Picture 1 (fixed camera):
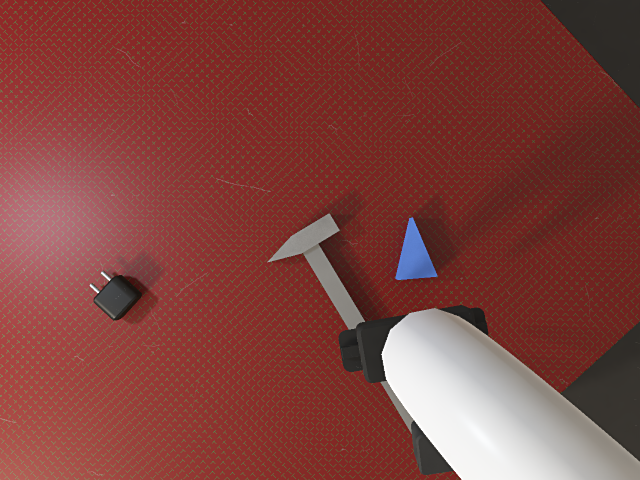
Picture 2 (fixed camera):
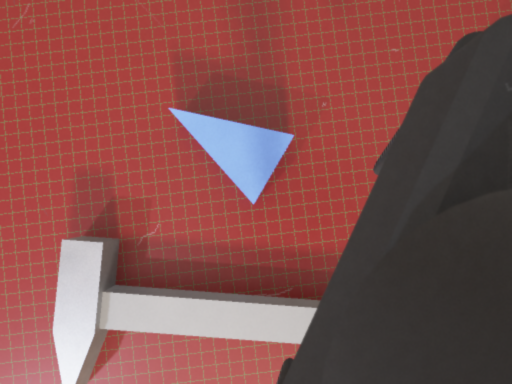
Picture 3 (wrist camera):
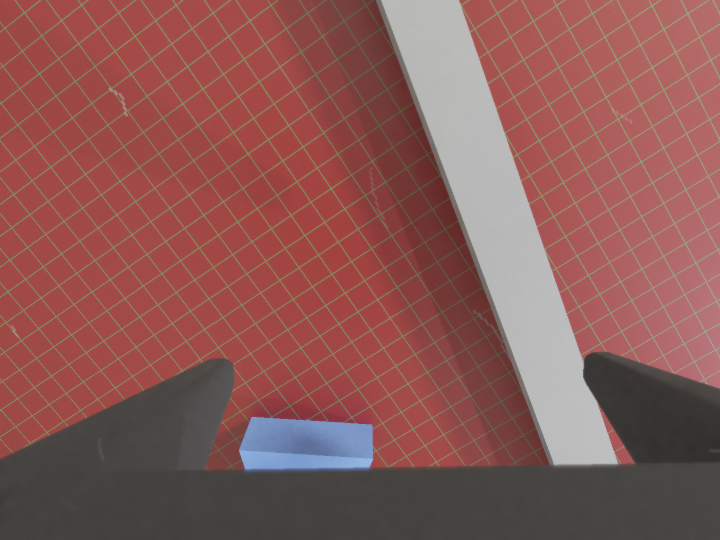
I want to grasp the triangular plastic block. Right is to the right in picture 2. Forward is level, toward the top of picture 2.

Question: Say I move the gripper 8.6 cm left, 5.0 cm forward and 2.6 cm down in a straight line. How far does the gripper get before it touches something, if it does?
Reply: All the way
